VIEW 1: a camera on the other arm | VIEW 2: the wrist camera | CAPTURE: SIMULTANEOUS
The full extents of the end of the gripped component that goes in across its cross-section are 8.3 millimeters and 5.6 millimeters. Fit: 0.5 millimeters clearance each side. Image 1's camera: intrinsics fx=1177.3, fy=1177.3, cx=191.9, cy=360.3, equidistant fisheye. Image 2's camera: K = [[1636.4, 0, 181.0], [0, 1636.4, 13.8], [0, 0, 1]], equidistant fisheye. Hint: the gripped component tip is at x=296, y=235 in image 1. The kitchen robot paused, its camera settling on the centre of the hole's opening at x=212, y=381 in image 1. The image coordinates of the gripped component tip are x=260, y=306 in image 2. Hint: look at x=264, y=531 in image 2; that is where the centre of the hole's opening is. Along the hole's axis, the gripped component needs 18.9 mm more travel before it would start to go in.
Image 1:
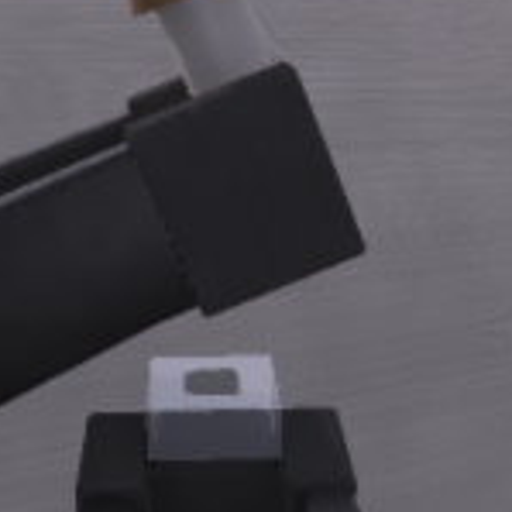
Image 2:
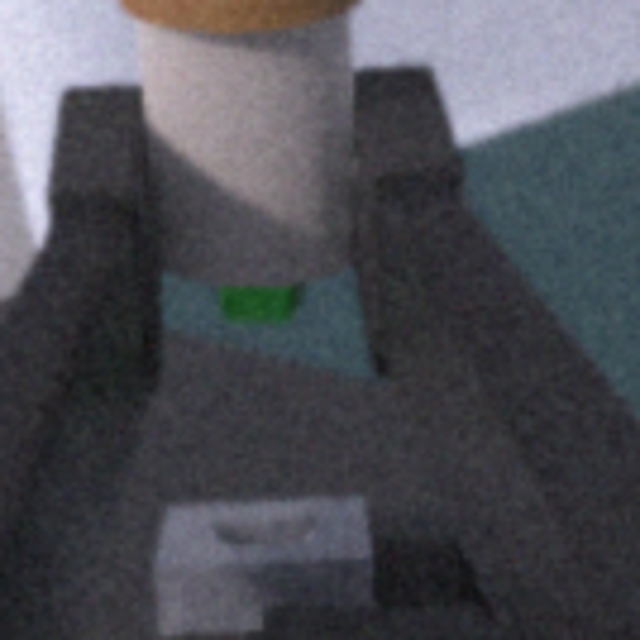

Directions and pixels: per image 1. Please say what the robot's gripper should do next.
Swing the gripped component's back end 21° to the right, pivoting on its tip. Turn it 4° anticlockwise, as seen from its back end. Move the gripped component 10.6 mm to the left. Then guide it straight in.
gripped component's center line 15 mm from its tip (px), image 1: x=250, y=123
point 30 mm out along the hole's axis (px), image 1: x=207, y=146
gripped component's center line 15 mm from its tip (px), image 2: x=252, y=168
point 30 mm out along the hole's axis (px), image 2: x=245, y=209
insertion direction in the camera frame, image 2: [0.06, 1.00, 0.03]
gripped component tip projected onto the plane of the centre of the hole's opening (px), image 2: x=270, y=493
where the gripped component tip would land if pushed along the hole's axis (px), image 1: x=295, y=381
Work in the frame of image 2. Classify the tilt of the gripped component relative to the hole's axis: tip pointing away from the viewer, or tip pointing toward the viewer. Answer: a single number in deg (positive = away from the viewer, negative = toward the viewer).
21
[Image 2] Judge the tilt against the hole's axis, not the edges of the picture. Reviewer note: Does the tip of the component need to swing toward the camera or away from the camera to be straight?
The tip needs to swing 21° toward the camera.
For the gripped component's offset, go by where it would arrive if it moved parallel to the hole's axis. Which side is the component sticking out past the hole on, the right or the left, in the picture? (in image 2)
right
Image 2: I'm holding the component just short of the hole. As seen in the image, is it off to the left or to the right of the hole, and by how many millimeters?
To the right, 0.8 mm
